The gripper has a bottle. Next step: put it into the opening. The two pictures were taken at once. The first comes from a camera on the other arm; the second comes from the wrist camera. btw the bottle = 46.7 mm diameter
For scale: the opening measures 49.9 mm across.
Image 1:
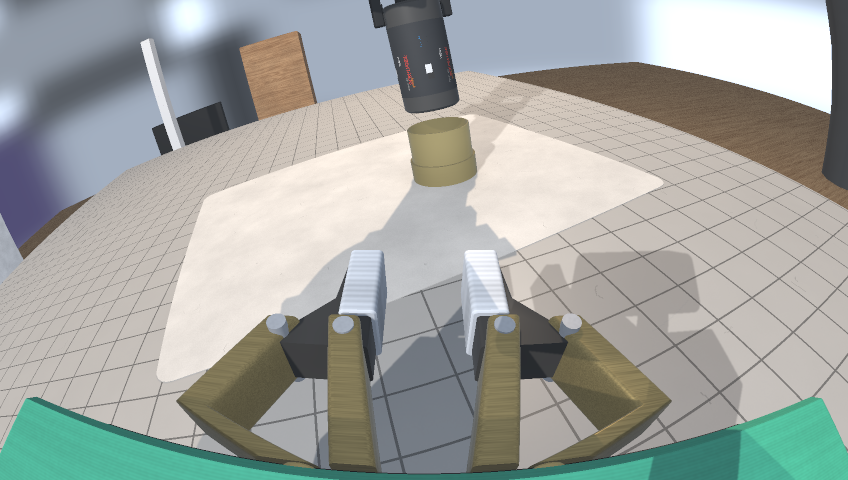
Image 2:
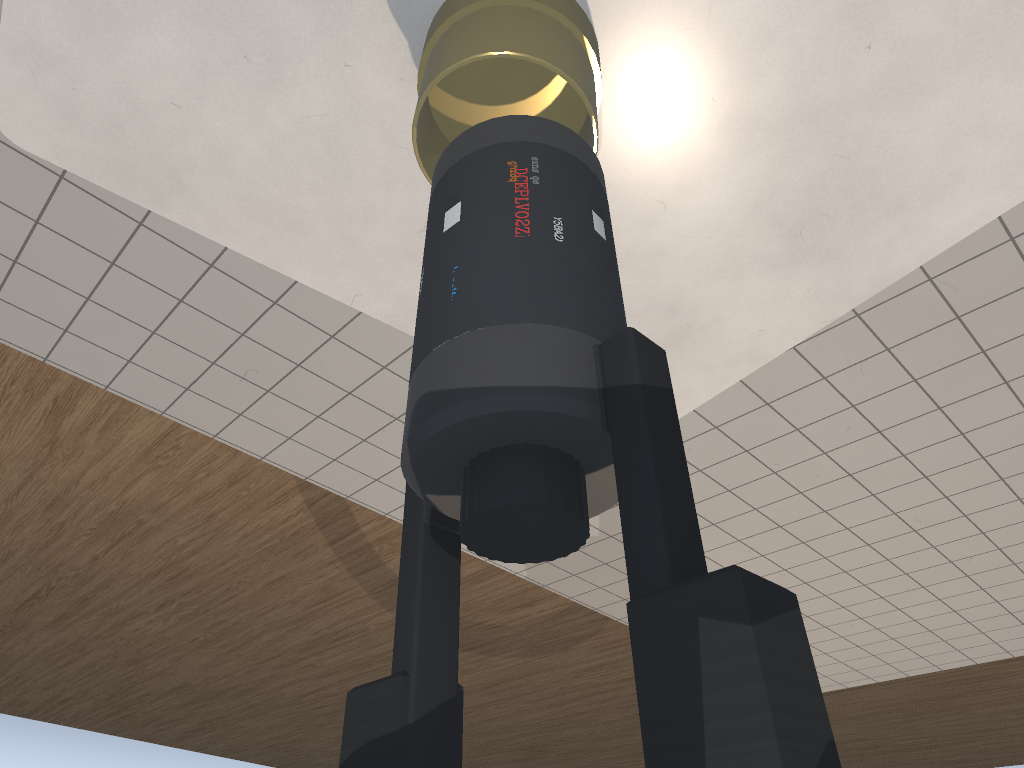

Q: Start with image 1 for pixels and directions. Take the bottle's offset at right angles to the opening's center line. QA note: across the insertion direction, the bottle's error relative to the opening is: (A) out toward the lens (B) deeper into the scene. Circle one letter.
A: B
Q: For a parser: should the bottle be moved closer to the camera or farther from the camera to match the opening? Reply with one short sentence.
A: It should be moved closer to the camera.
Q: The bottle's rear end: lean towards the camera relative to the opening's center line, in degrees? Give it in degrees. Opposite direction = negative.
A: -1
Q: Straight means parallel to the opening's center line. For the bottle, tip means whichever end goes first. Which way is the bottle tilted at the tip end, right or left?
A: Right
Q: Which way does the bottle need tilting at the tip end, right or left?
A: Left
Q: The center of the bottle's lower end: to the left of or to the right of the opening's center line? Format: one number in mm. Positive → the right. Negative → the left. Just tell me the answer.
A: -1.5
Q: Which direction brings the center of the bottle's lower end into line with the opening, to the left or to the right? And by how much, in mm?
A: 1.5 mm right
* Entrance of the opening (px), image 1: (437, 125)
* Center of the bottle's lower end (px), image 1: (432, 106)
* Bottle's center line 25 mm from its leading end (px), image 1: (426, 78)
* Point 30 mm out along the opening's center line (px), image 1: (431, 90)
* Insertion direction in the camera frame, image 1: [0.17, 0.85, 0.50]
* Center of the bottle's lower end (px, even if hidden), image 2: (518, 190)
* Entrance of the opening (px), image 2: (504, 145)
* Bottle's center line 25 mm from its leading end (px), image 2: (519, 251)
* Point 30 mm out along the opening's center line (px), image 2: (499, 211)
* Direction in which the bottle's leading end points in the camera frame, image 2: [-0.01, -0.78, 0.63]
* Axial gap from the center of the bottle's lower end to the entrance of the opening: 15.3 mm
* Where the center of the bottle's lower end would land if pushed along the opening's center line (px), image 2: (520, 158)
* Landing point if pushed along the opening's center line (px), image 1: (435, 123)
